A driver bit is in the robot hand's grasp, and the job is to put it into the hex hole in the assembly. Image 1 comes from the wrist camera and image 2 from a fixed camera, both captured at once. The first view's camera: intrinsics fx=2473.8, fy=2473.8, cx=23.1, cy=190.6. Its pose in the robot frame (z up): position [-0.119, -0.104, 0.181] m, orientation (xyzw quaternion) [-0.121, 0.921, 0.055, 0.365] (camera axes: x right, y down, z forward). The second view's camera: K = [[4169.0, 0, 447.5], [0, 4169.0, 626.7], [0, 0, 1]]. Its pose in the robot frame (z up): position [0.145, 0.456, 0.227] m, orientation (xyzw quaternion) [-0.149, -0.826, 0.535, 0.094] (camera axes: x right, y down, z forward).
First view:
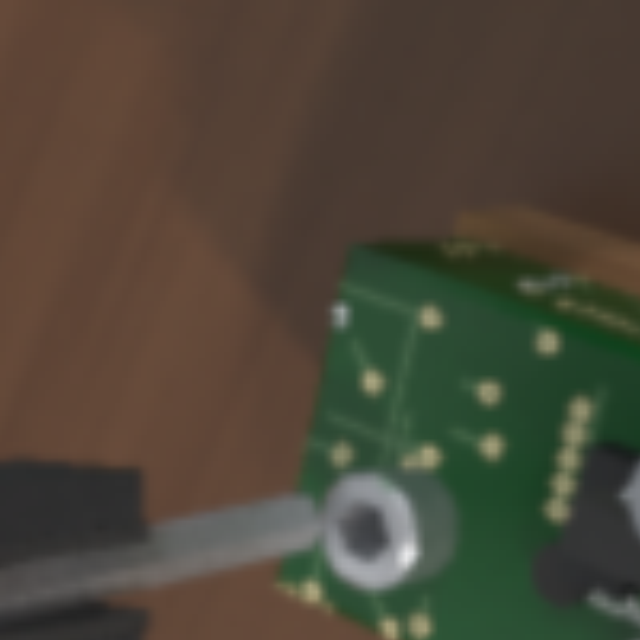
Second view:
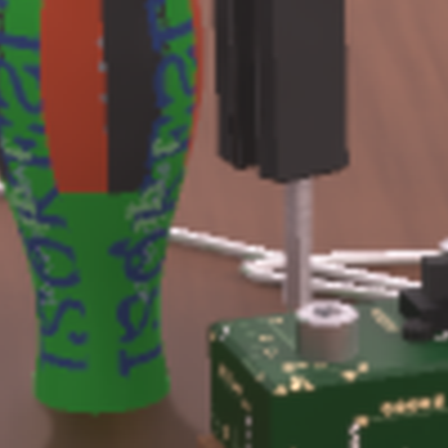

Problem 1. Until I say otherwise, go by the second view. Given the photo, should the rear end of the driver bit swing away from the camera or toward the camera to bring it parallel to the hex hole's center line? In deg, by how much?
2° away
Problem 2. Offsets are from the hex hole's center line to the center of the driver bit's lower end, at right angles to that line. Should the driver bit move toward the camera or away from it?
away
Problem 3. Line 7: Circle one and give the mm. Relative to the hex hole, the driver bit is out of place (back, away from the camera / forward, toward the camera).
Forward, toward the camera, 2 mm
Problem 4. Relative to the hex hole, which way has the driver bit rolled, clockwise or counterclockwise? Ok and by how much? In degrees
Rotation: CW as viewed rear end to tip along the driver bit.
Hard to tell from this view: somewhere between 4° counterclockwise and 34° counterclockwise. I'd look again from closer, or from another side.
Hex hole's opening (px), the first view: (363, 531)
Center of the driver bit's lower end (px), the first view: (302, 520)
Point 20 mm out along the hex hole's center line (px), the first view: (186, 565)
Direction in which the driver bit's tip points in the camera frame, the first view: [0.70, -0.05, 0.72]
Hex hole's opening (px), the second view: (326, 311)
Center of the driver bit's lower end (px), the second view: (298, 303)
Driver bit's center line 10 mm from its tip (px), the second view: (297, 233)
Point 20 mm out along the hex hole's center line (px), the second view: (324, 170)
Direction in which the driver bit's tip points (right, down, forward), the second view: [-0.01, 0.90, 0.44]
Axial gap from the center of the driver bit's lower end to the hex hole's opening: 2 mm
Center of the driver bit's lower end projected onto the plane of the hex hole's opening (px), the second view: (298, 316)
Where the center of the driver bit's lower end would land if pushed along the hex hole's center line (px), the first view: (317, 517)
